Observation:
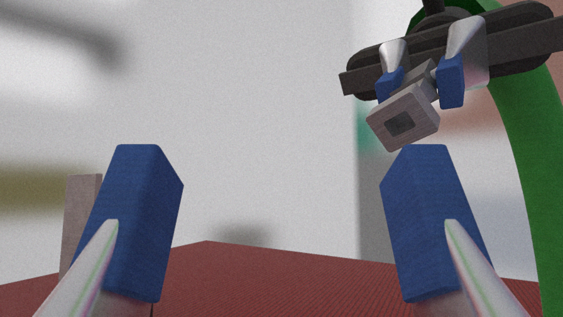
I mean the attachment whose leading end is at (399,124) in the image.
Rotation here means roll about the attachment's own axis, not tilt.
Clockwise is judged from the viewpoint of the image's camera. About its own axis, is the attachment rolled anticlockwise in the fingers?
Yes

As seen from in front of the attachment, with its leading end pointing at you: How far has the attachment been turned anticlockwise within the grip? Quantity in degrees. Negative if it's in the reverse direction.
+22

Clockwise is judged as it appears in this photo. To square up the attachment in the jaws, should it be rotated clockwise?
Yes

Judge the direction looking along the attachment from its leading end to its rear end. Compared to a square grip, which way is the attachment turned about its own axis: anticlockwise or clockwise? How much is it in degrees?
Anticlockwise, 22°
